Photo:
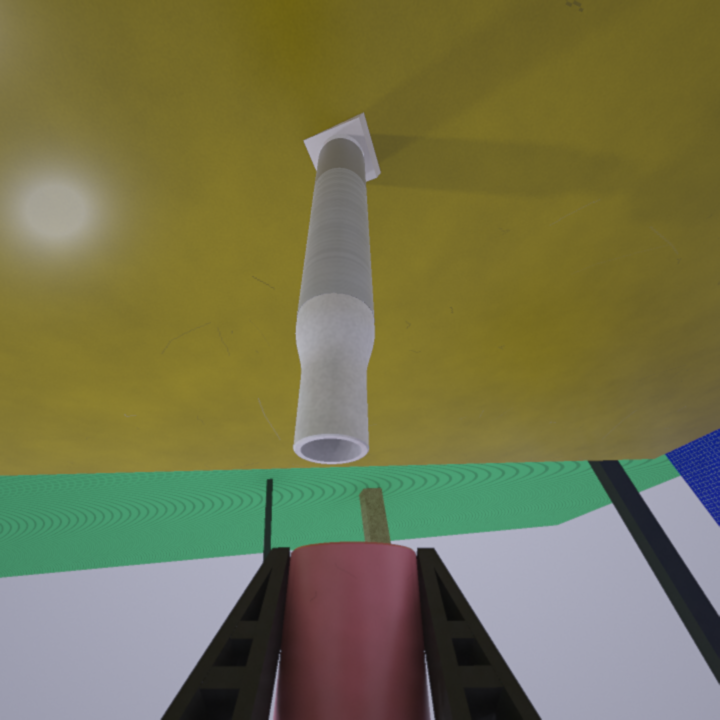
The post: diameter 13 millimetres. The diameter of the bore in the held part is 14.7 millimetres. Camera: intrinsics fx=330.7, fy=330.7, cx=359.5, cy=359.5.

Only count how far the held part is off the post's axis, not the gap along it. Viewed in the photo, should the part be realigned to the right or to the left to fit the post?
Left
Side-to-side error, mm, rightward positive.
3.9 mm
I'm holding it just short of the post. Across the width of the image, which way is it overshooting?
To the right.
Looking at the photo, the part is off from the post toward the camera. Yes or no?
No
